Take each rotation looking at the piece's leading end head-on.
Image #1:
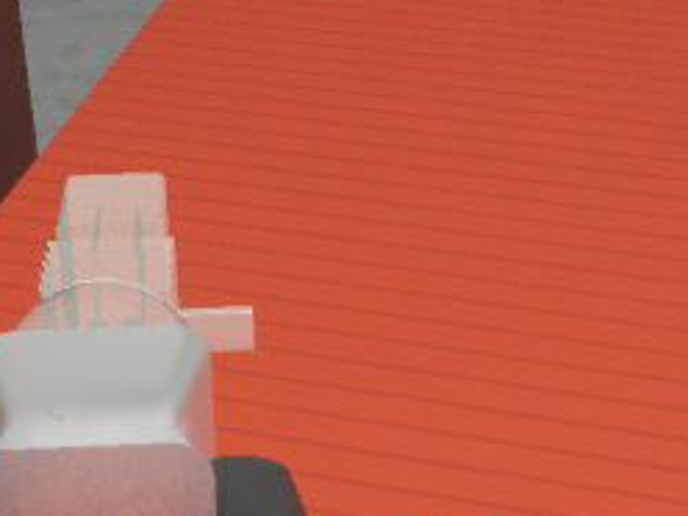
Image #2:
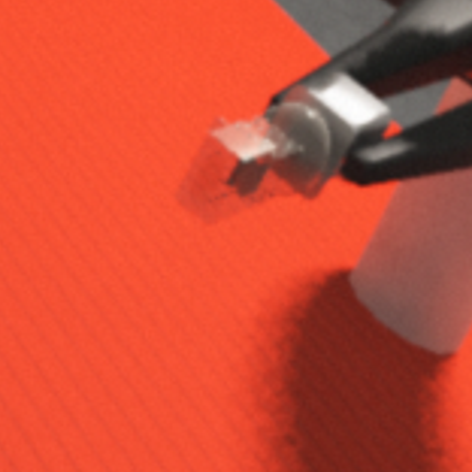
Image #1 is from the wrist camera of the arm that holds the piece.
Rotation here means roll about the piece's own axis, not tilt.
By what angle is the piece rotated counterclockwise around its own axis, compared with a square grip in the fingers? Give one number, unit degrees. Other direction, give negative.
-4.1
